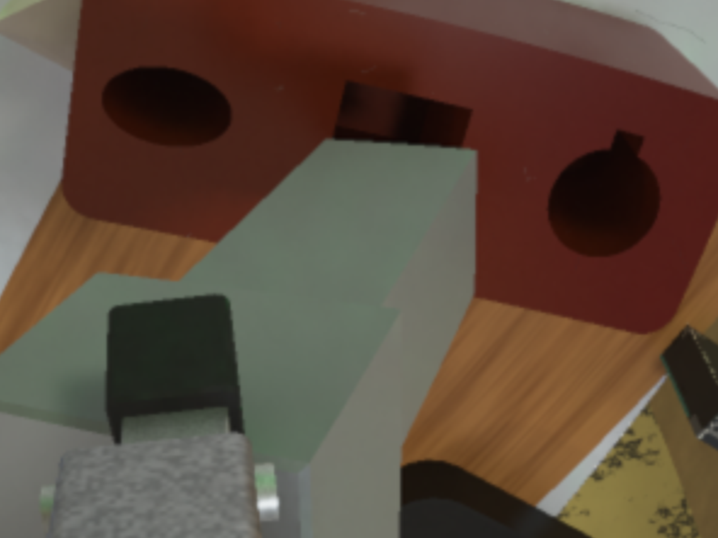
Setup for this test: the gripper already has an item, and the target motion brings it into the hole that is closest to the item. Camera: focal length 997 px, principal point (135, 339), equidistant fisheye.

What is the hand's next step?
Tilt the item's rear end 18.7° right and 6.7° farther from the camera, pivoting on its leading end. Roll it 16.6° clockwise, as seen from its rear end. Move the item 1 mm right and 4 mm farther from the camera. Then guide it straight in.
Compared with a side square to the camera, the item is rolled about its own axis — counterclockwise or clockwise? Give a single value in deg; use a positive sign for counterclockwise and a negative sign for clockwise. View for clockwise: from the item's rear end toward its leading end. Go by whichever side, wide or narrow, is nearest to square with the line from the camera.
32.8
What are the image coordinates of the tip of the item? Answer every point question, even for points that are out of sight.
(402, 215)
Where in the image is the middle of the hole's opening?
(394, 153)
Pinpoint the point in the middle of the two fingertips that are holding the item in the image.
(200, 497)
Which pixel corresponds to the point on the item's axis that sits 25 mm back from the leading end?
(370, 260)
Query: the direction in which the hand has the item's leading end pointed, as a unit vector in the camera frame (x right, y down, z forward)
[0.48, -0.48, 0.74]
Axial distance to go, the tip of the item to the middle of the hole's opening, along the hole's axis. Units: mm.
44 mm
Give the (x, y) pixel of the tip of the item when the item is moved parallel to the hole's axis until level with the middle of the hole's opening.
(389, 141)
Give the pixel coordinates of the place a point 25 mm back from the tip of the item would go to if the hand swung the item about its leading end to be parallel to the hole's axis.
(411, 269)
